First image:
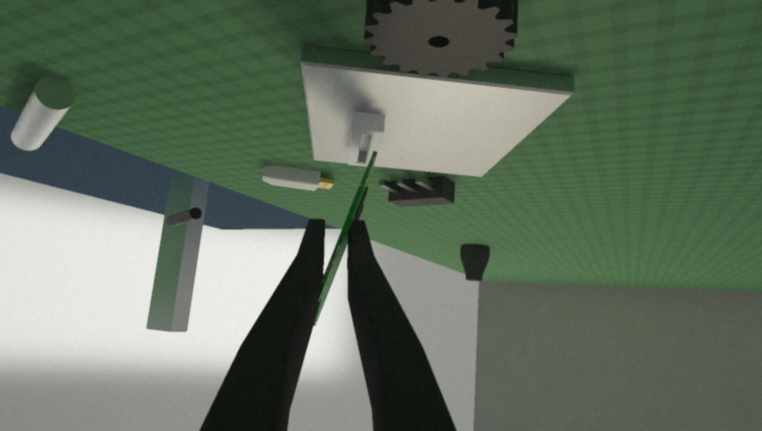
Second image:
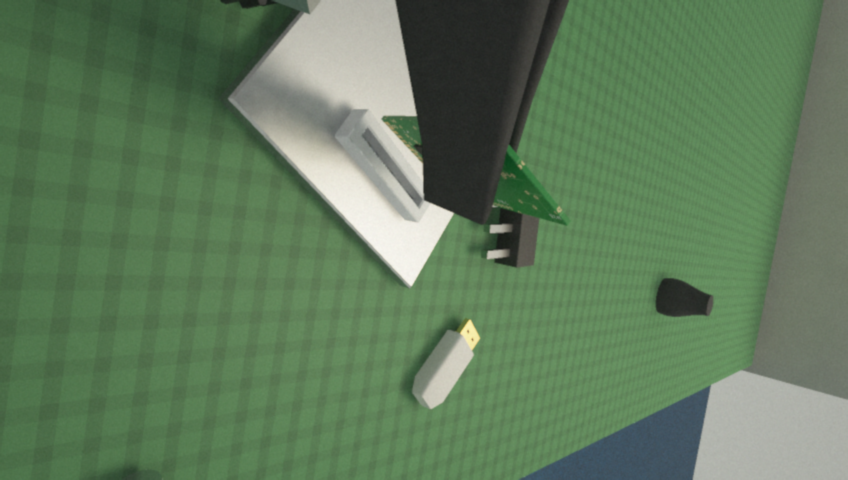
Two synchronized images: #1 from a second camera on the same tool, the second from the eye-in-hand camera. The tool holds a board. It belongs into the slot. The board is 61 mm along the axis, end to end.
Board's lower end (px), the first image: (369, 175)
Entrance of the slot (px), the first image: (363, 150)
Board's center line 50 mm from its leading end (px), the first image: (326, 284)
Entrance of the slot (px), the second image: (395, 169)
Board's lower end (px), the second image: (418, 156)
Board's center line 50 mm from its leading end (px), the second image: (502, 170)
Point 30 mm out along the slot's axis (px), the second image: (463, 176)
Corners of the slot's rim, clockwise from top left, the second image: (368, 127), (424, 199), (419, 207), (362, 135)
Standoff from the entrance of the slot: 12 mm
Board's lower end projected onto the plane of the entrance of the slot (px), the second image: (393, 154)
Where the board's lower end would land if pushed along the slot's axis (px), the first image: (372, 147)
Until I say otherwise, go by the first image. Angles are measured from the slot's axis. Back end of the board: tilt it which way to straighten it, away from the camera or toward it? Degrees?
Away from the camera, 17°
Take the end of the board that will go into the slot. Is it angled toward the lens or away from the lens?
Away from the lens
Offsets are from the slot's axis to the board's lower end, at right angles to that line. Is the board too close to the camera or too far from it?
Too close
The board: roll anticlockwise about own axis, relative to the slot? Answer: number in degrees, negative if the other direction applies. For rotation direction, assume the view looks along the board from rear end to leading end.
0
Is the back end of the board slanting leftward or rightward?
It slants leftward.
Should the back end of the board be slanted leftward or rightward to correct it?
It should be slanted rightward.
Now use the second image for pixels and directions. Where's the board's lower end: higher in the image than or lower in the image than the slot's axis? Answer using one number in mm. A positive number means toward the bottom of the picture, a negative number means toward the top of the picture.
-5
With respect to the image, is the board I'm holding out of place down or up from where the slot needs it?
up
